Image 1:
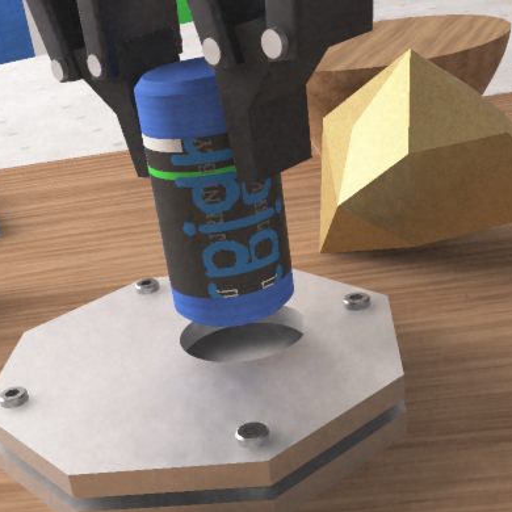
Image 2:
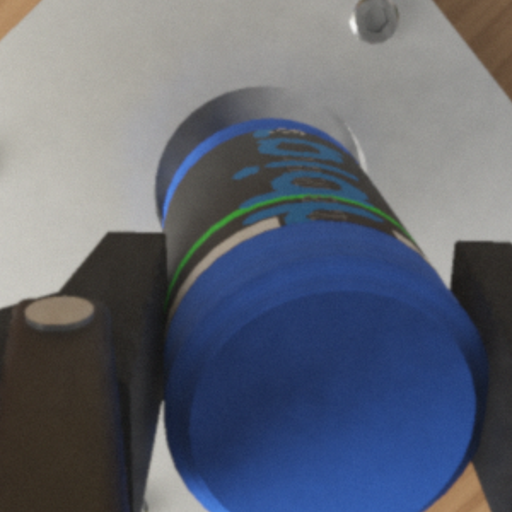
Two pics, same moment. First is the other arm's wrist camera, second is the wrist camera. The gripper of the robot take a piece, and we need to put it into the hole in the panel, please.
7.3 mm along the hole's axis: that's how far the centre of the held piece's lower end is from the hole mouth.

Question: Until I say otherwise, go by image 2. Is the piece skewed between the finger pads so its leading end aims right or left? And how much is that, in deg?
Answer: Left, 5°
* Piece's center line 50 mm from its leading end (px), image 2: (332, 416)
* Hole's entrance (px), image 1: (242, 330)
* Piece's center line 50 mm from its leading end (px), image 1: (199, 73)
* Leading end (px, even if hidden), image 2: (268, 217)
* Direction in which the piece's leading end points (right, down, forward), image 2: [-0.14, -0.37, 0.92]
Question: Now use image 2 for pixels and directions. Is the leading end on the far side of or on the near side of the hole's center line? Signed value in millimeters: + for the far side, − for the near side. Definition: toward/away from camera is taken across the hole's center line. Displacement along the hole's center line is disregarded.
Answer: 0.9
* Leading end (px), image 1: (235, 303)
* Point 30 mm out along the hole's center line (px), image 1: (223, 204)
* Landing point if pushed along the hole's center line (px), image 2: (262, 200)
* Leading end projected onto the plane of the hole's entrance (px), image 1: (239, 332)
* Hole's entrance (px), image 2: (263, 193)
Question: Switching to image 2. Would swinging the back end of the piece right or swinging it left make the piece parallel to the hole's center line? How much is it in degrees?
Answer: 0°
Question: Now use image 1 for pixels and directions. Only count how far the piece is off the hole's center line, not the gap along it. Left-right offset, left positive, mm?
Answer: 0.8 mm
